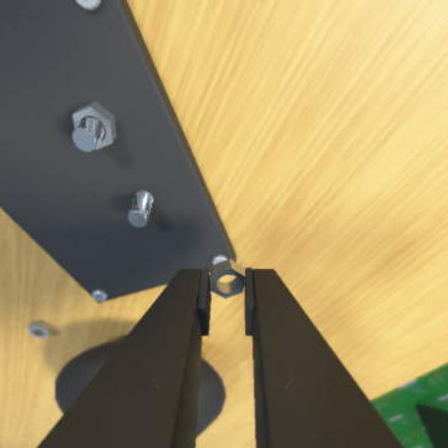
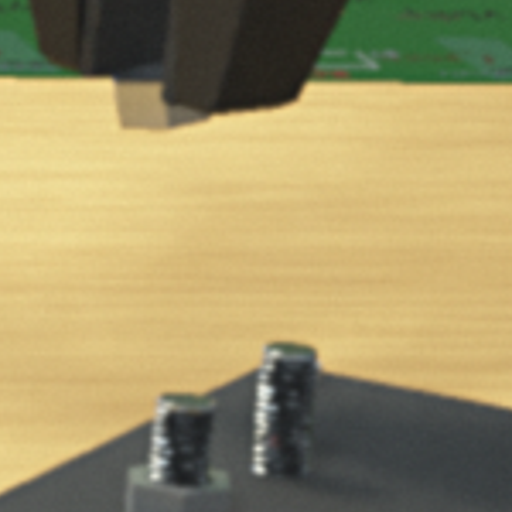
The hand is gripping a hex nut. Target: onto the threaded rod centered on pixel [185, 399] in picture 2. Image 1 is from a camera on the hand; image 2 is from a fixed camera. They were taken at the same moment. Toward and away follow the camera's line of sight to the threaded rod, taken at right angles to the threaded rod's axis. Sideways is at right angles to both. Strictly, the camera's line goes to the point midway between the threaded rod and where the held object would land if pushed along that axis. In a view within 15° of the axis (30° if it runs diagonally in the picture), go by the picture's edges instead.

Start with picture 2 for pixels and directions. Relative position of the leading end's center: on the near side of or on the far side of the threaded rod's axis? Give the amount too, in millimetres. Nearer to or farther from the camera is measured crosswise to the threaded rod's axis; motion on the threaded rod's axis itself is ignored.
47.2 mm to the far side
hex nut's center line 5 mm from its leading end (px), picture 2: [159, 74]
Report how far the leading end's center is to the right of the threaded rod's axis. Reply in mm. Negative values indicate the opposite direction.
-4.4
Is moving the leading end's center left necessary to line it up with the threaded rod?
no
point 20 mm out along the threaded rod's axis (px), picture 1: [55, 177]
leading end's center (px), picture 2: [163, 120]
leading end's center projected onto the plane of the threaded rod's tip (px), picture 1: [225, 238]
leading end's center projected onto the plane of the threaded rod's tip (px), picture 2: [151, 278]
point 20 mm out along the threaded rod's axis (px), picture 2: [201, 200]
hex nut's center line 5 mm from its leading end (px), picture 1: [228, 284]
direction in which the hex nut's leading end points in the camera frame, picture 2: [0.08, 0.96, 0.25]
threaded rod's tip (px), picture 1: [84, 140]
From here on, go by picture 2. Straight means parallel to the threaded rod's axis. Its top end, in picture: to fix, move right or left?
right
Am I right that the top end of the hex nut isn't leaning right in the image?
Yes
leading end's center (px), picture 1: [226, 273]
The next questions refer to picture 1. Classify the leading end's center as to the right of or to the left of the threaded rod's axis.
right
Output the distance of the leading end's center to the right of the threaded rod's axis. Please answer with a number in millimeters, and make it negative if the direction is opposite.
44.7
